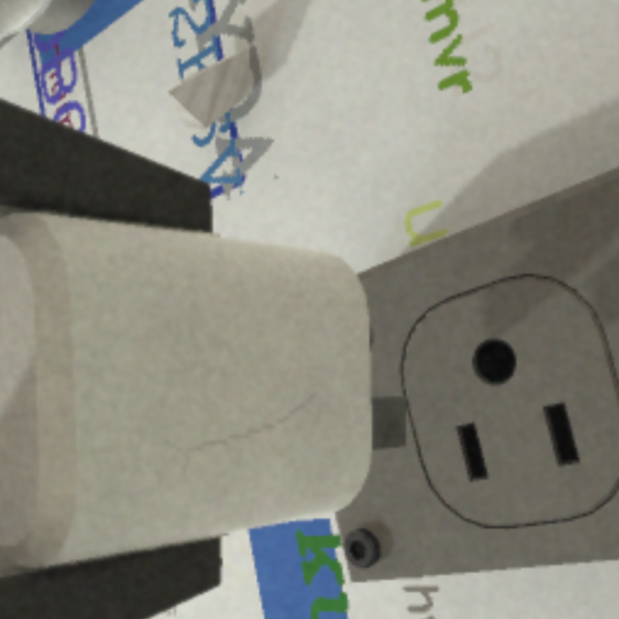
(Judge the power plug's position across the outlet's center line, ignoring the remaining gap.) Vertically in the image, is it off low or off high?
High
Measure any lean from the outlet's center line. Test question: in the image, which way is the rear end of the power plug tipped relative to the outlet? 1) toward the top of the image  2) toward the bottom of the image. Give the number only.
1
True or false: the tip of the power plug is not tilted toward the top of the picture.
True
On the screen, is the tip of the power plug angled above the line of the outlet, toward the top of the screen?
No
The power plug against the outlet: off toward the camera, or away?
away
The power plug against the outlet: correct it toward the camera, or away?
toward the camera
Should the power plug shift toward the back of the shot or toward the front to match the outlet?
Toward the front
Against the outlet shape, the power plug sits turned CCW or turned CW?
CW
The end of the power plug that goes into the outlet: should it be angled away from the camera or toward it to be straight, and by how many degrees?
Away from the camera, 3°
